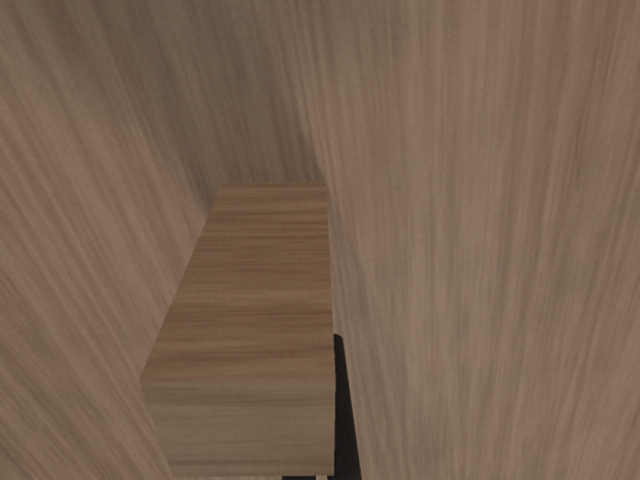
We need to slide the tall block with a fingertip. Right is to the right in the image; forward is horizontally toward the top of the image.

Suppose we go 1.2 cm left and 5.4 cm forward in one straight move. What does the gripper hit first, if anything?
The tall block
